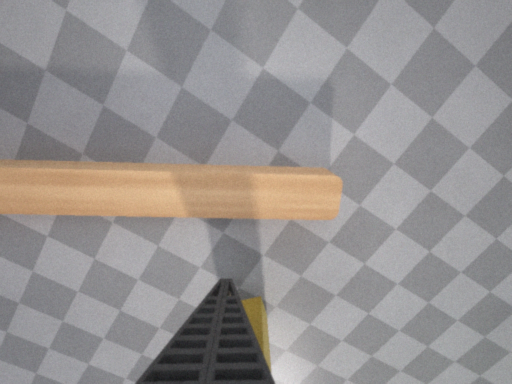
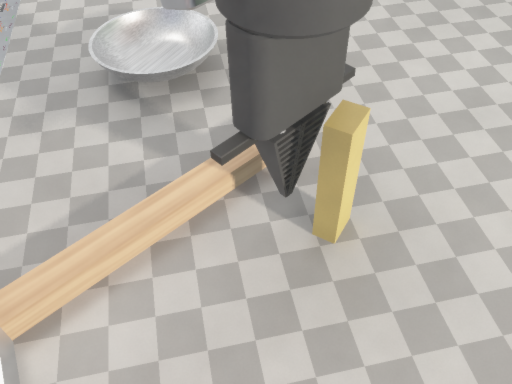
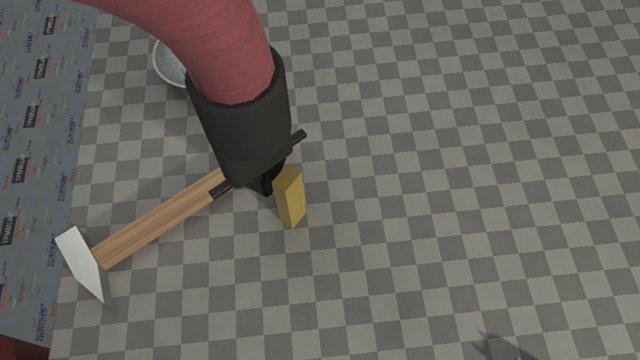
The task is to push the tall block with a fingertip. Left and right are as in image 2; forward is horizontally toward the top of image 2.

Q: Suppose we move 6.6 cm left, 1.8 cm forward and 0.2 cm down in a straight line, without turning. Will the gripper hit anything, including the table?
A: Yes
